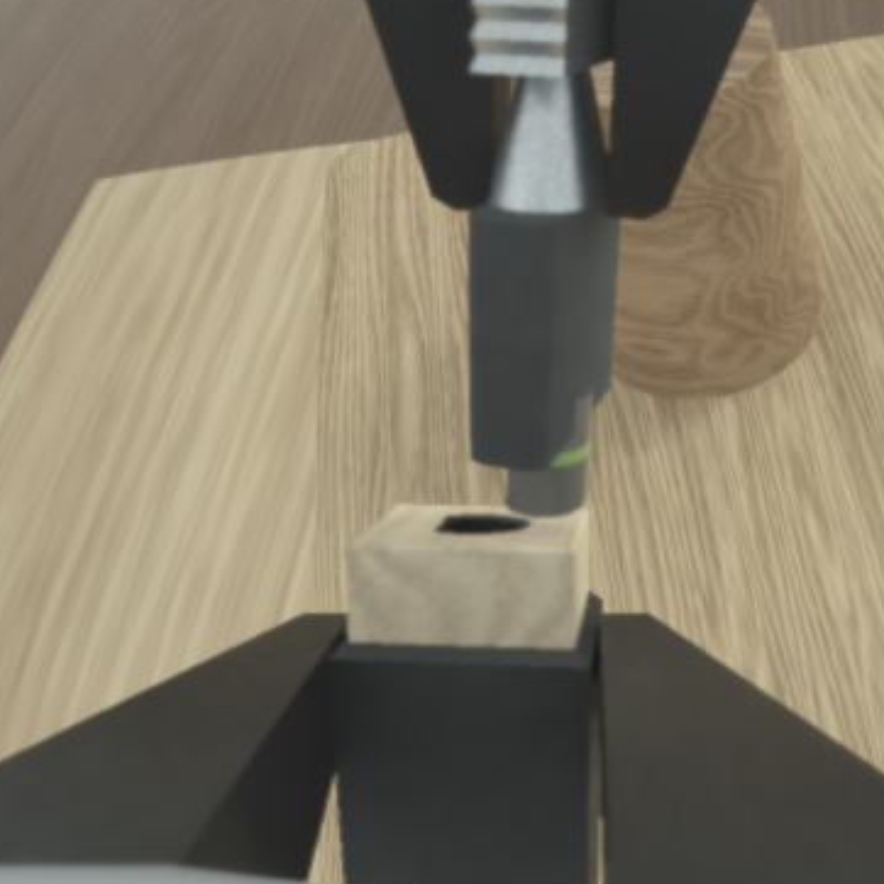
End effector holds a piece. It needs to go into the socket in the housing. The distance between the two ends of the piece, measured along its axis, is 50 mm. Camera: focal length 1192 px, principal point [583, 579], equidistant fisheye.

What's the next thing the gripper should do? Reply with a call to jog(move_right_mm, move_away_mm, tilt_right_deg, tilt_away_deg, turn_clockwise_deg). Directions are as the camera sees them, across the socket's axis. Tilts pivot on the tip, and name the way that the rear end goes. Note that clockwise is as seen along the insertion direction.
jog(-6.1, 2.7, -1, 17, -13)
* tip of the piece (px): [542, 498]
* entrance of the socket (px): [475, 523]
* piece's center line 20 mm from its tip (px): [548, 283]
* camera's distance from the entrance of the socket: 11.0 cm
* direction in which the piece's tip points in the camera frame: [-0.04, 0.86, 0.51]
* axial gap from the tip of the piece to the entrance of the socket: 2.9 mm
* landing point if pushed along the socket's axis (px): [542, 529]
